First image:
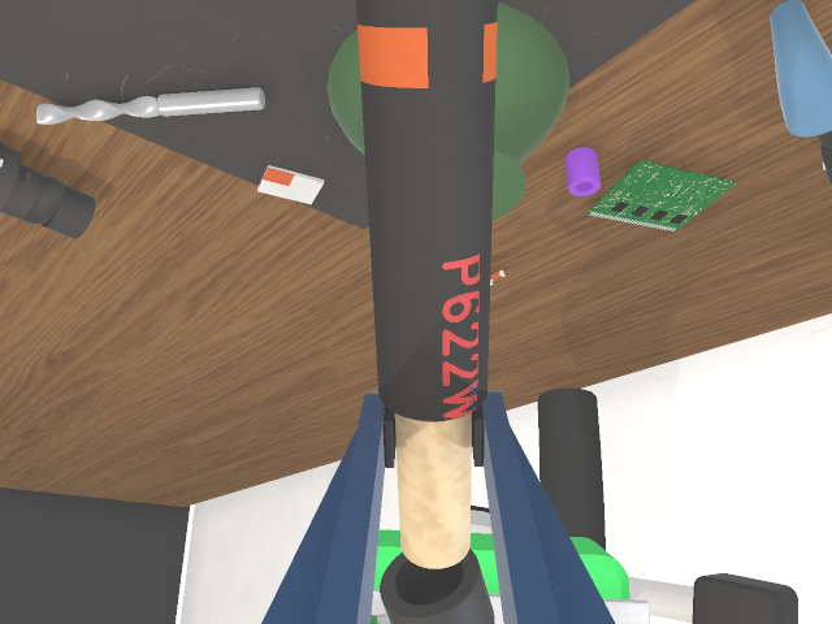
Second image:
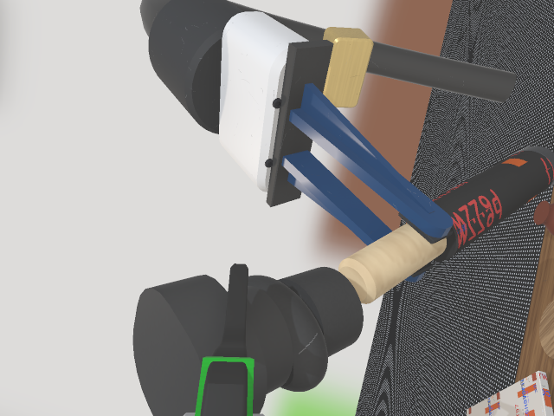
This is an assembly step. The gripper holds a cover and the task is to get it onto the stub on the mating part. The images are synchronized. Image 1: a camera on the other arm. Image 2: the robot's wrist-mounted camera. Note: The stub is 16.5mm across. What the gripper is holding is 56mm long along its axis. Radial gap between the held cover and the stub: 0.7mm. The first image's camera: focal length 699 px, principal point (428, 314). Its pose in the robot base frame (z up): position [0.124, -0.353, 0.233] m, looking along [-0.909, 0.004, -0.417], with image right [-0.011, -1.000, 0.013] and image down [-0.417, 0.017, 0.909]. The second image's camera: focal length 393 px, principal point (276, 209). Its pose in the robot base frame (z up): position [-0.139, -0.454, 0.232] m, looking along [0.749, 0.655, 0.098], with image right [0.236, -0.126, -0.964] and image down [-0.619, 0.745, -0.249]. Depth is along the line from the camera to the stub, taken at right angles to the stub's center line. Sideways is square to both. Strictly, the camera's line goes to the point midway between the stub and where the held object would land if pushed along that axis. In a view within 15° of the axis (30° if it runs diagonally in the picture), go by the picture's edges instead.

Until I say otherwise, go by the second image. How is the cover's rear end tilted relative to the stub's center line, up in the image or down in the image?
Up
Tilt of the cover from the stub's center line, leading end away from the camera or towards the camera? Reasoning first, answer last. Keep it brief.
If it were straight, the cover would be seen about 58° from end-on
It's seen about 46° from end-on
Its rear end leans 58 - 46 = 12° towards the camera, so its leading end points away from the camera
Answer: Away
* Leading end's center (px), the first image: (428, 576)
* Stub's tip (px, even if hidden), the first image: (435, 548)
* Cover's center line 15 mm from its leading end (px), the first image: (443, 618)
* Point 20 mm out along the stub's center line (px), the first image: (436, 607)
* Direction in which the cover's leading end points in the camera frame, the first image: [-0.26, -0.88, -0.40]
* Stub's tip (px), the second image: (352, 283)
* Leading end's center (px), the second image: (331, 306)
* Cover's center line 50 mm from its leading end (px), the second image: (188, 364)
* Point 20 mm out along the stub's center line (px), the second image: (307, 312)
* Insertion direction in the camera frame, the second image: [0.78, -0.33, 0.53]
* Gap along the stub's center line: 11.2 mm
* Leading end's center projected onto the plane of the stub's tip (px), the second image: (354, 290)
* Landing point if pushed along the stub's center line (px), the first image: (428, 542)
